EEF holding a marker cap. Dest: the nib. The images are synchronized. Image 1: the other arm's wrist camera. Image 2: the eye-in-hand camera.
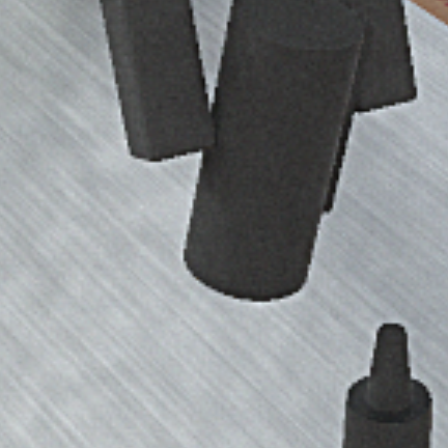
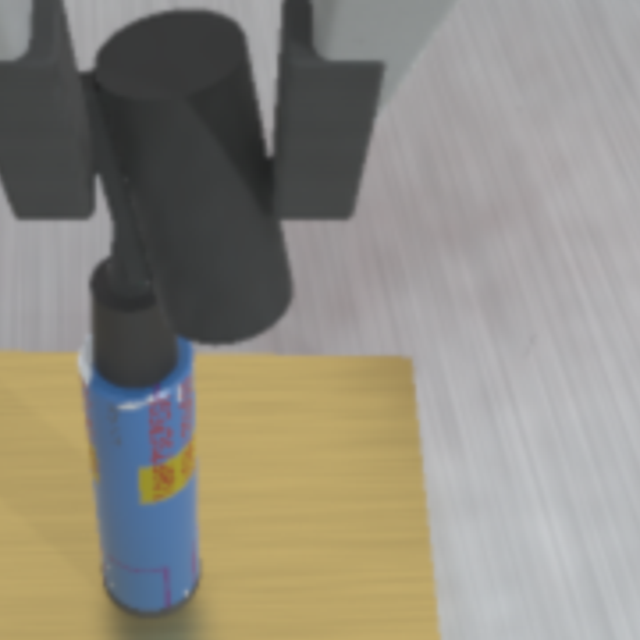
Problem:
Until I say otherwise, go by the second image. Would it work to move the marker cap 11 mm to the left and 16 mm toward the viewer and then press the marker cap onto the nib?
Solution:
No. That move goes the wrong way. Tilt the marker cap's tail end 9° to the right and 5° toward the viewer, pivoting on its leading end. Move the marker cap 11 mm to the left and 16 mm away from the viewer. Then push it straight on.

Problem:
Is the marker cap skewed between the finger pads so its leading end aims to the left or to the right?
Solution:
Right
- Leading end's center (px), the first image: (245, 266)
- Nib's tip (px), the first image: (392, 331)
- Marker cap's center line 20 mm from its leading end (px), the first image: (275, 124)
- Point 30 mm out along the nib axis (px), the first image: (401, 111)
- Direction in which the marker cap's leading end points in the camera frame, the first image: [-0.22, 0.79, 0.57]
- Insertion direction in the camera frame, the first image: [-0.04, 0.80, 0.60]
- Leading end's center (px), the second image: (227, 297)
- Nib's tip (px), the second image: (126, 226)
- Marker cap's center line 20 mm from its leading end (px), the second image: (195, 162)
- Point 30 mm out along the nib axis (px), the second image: (113, 33)
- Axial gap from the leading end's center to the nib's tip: 4 mm
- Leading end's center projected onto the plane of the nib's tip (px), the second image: (227, 320)
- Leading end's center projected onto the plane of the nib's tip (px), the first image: (245, 294)
